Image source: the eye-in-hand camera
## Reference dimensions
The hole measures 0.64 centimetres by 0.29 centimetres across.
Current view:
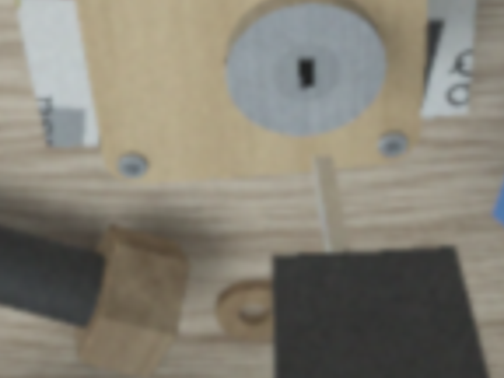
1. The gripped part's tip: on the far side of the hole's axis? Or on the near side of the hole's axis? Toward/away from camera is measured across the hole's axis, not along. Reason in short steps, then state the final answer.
Leading end at (321, 160), hole at (306, 73)
Gap along the axis ≈ 20.4 mm
Pushed straight in, it lands at (308, 83)
Its miss has a component of 10.3 px to the far side
Scale that way ≈ 4.71 px/mm
Offset = 10.3 / 4.71 = 2.2 mm
So: far side
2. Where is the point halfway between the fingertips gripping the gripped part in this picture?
(356, 340)
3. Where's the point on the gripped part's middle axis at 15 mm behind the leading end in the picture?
(332, 223)
